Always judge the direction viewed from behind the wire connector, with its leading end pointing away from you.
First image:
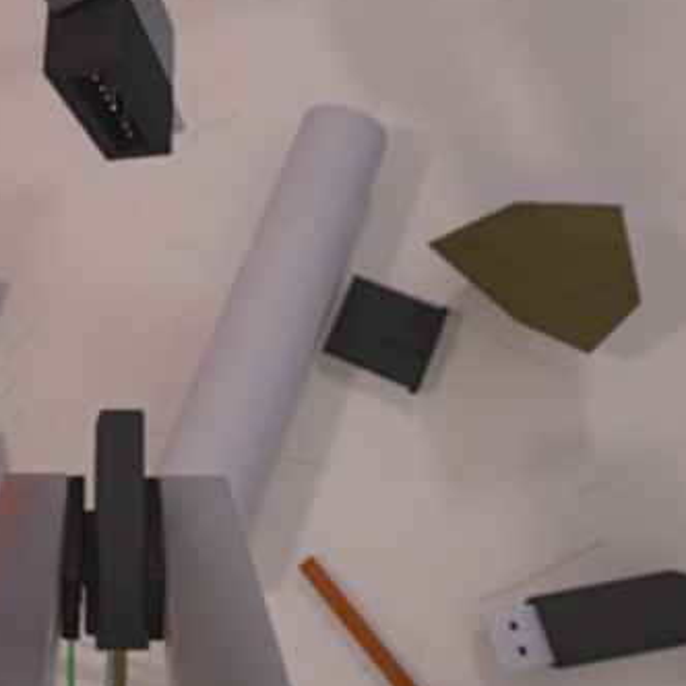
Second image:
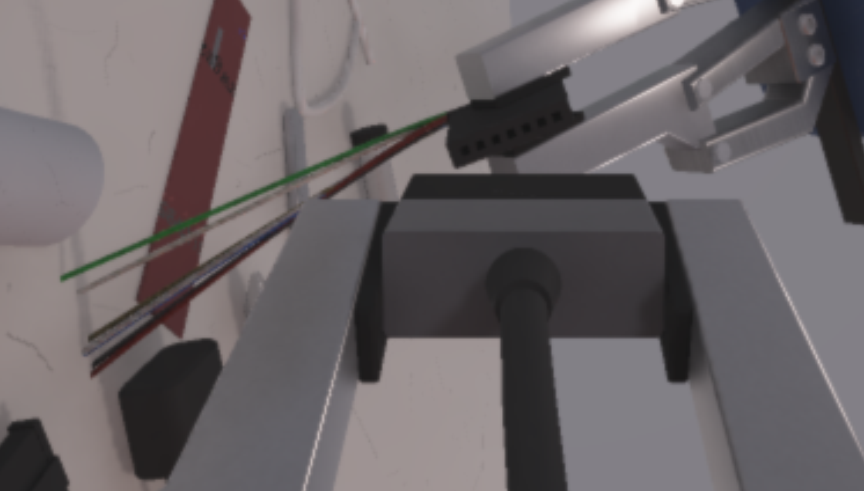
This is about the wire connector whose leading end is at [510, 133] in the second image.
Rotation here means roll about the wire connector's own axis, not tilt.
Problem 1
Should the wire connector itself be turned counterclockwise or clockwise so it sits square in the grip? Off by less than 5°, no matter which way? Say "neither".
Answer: neither
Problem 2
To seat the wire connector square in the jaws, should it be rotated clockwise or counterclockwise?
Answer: Counterclockwise
